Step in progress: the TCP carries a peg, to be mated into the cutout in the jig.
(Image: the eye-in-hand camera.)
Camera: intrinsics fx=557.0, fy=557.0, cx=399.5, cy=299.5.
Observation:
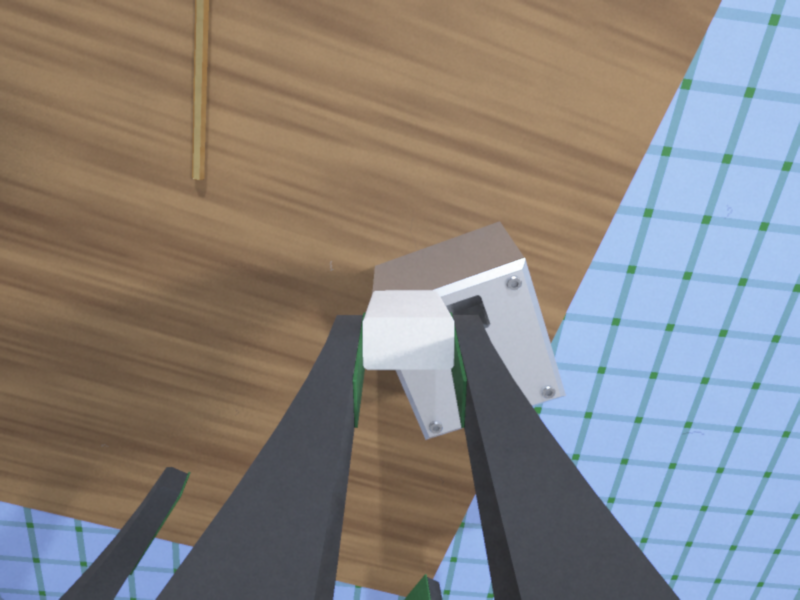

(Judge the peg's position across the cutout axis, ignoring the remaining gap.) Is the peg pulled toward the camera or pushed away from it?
pulled
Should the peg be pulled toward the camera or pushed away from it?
pushed
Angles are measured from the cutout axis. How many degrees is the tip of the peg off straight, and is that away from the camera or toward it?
15°, away from the camera
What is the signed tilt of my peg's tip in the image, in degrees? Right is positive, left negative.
-2°
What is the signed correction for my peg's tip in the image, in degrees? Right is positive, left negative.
2°
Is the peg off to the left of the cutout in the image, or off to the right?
It's off to the left.
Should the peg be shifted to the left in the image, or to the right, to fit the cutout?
It should be shifted to the right.
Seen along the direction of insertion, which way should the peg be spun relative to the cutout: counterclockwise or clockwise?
It should be spun counterclockwise.
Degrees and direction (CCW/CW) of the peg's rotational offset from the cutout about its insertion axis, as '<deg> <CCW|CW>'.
20 CW
